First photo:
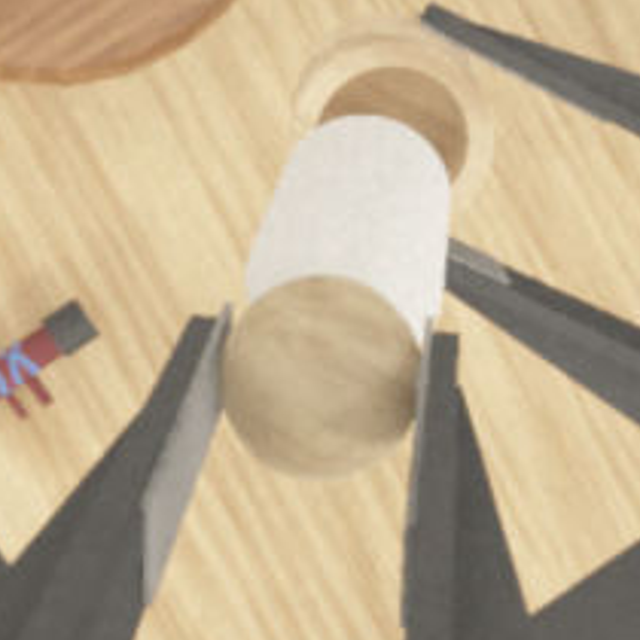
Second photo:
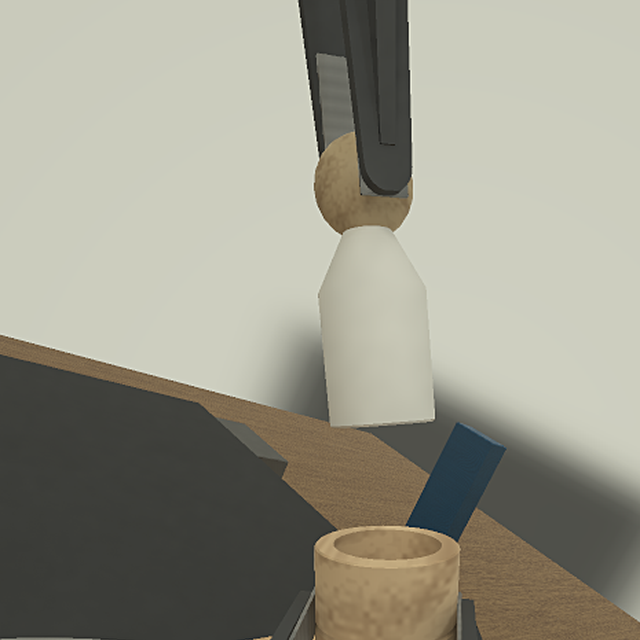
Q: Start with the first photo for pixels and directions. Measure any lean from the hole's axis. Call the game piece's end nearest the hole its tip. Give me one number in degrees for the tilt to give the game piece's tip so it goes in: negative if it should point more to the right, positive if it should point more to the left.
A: +6°

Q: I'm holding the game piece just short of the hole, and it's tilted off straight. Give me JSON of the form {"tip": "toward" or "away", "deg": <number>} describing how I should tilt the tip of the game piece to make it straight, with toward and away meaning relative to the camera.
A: {"tip": "away", "deg": 3}

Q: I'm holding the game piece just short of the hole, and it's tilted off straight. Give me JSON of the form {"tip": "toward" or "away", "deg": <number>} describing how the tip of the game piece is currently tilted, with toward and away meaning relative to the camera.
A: {"tip": "toward", "deg": 3}

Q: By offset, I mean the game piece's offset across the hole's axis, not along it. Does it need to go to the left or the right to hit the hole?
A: right
